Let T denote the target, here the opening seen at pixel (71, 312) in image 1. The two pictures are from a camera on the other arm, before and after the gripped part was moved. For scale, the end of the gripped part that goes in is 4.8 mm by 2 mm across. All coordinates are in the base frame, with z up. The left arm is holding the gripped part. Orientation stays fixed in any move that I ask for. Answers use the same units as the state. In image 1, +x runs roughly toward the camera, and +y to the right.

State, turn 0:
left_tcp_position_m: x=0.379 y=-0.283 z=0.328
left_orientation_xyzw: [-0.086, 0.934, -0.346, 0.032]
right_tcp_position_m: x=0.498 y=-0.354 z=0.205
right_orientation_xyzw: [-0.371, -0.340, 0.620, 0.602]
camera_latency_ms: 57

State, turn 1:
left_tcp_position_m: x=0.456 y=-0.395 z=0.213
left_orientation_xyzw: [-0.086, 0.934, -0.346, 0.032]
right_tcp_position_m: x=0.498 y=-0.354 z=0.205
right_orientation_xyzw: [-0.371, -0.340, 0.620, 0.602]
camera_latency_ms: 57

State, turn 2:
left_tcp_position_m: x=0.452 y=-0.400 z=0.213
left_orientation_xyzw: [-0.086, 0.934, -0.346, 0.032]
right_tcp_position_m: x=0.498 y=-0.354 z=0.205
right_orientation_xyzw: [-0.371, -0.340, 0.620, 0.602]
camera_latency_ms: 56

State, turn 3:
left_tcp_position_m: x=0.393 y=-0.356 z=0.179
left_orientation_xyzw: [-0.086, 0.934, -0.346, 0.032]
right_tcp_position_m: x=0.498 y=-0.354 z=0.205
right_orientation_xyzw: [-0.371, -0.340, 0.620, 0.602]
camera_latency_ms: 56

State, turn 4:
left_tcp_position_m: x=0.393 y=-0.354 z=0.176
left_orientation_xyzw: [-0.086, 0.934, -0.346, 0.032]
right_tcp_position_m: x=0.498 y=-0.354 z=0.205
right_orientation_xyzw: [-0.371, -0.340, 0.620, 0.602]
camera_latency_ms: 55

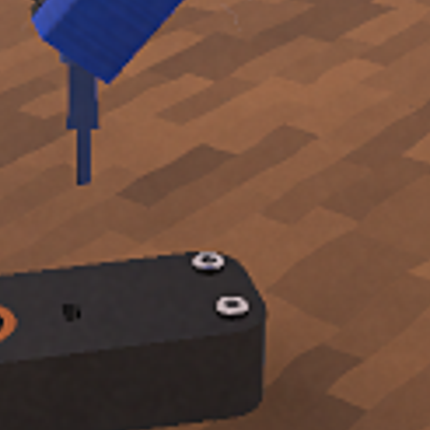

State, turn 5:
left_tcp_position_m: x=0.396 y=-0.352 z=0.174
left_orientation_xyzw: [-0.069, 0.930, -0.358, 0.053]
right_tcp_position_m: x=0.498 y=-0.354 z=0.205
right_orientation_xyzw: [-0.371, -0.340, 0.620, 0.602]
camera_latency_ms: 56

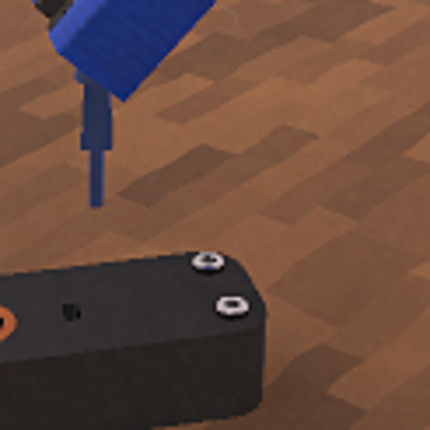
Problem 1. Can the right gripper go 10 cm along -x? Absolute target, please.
x=0.398 y=-0.354 z=0.205

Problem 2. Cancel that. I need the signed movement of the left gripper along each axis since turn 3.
x=0.003 y=0.004 z=-0.005

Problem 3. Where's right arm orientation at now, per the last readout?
[-0.371, -0.340, 0.620, 0.602]
